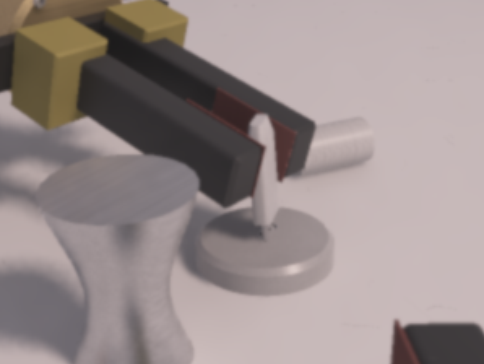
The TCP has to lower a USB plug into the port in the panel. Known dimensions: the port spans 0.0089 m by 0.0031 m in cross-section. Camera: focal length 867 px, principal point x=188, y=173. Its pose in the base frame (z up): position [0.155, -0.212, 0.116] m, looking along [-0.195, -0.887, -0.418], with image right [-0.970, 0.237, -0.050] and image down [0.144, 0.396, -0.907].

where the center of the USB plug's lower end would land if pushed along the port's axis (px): x=268, y=235

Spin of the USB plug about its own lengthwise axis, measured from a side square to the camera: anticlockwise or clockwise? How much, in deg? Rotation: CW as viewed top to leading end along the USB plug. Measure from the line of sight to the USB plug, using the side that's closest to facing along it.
Hard to tell from this view: probably between 35° clockwise and 4° clockwise. I'd look again from closer, or from another side.

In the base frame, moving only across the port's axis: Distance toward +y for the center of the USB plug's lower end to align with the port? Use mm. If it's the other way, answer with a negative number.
-3.6

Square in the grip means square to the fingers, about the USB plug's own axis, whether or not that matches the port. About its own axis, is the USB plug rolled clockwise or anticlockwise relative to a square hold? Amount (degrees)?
Unclear from this view: somewhere between 8° anticlockwise and 38° anticlockwise. I'd look again from closer, or from another side.
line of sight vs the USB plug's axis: 60°
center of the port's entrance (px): x=268, y=230
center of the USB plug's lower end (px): x=268, y=234

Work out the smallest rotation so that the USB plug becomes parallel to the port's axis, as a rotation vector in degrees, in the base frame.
[0, -4, 0]

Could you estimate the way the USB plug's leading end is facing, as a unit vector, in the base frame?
[-0.07, -0.01, -1.00]
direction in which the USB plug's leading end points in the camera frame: [0.11, 0.89, 0.44]

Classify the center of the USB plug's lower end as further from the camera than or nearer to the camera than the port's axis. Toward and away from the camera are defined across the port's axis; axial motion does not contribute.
nearer

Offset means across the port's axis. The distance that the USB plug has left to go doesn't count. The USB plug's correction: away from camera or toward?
Away from the camera.
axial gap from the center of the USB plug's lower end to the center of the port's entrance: 0.3 mm

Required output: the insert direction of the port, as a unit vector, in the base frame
[0.00, 0.00, -1.00]

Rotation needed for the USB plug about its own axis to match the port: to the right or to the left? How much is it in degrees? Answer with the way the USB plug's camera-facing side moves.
Unclear from this view: probably between 37° left and 7° left. I'd look again from closer, or from another side.

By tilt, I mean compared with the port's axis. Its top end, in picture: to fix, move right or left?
right

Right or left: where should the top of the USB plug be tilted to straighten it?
right
